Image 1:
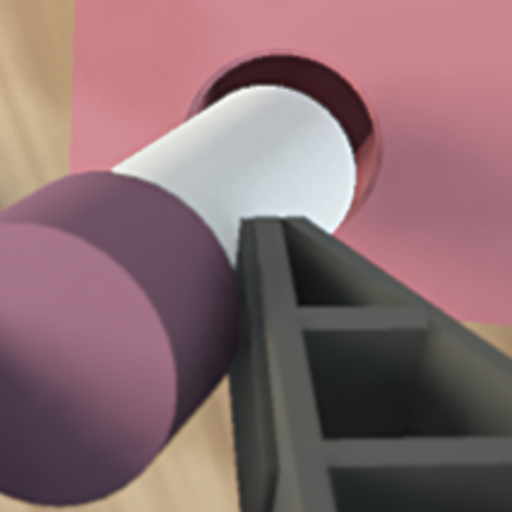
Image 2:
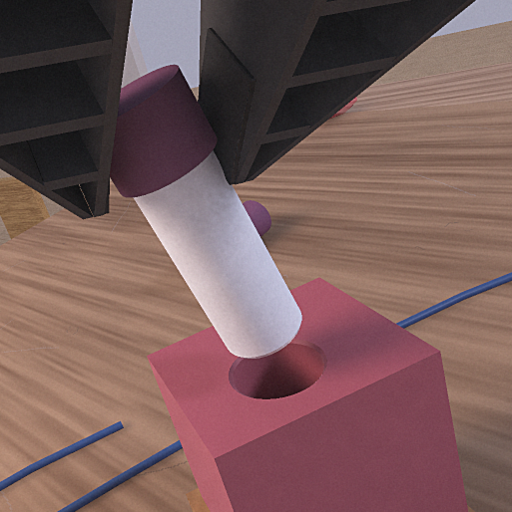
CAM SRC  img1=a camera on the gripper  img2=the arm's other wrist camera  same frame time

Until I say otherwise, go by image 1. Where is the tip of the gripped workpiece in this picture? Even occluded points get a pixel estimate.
(273, 168)
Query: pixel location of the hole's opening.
(281, 148)
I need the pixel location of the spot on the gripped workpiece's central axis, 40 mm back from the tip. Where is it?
(93, 318)
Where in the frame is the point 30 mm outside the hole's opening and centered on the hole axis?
(249, 252)
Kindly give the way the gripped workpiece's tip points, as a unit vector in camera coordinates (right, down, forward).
[0.32, -0.30, 0.90]
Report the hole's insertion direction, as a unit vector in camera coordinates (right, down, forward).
[0.12, -0.34, 0.93]
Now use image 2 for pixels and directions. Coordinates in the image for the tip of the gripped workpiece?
(265, 332)
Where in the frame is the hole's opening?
(276, 367)
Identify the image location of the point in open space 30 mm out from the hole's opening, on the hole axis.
(233, 223)
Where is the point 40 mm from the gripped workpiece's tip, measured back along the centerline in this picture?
(156, 147)
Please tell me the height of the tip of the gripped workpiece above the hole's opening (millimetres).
7.7 mm
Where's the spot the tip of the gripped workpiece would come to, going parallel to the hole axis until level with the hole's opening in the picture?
(275, 366)
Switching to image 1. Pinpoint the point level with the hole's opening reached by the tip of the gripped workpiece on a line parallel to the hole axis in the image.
(281, 146)
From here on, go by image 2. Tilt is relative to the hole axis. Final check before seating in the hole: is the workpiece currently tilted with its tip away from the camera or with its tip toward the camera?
It is tilted with its tip 4° away from the camera.
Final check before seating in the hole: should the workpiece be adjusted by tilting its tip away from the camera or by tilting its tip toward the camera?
It should be adjusted by tilting its tip 4° toward the camera.
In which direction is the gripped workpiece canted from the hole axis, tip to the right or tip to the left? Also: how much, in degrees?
right, 11°
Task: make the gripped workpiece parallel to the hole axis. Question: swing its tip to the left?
yes
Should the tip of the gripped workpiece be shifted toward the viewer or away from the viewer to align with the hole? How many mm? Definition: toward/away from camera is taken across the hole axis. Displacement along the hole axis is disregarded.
toward, 0.2 mm
